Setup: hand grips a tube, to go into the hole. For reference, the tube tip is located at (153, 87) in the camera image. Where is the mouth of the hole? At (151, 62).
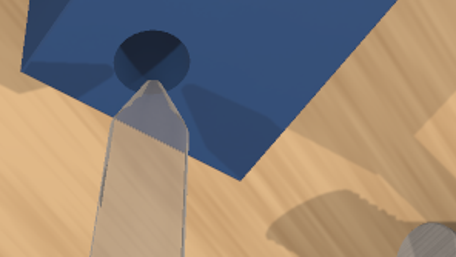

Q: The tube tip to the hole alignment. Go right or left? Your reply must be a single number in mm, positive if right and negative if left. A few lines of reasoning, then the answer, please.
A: Tip at (153, 87), hole at (151, 62)
Gap along the axis ≈ 6.4 mm
Pushed straight in, it lands at (150, 60)
Its miss has a component of 1.3 px left
Scale that way ≈ 6.69 px/mm
Offset = 1.3 / 6.69 = 0.2 mm
Final answer: 0.2
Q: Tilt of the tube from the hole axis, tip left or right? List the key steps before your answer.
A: Tip at (153, 87)
20 mm back along its center line: (142, 196)
If it were straight, that would be at (165, 188)
The difference has a component of 23.5 px left
At about 8.31 px/mm, that's 23.5 / 8.31 = 2.8 mm
Its tail end leans asin(2.8 / 20) = 8° that way, so its tip points right
Final answer: Right
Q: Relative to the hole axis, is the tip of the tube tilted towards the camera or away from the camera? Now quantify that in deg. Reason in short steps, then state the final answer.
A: If it were straight, the tube would be seen about 36° from end-on
It's seen about 40° from end-on
Its tail end leans 40 - 36 = 4° away from the camera, so its tip points towards the camera
Final answer: Towards, 4 deg
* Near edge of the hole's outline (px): (147, 30)
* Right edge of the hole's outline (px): (189, 58)
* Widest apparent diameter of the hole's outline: 76 px
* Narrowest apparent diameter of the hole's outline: 64 px
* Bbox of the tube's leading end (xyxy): [144, 79, 162, 94]
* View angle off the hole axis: 35 deg
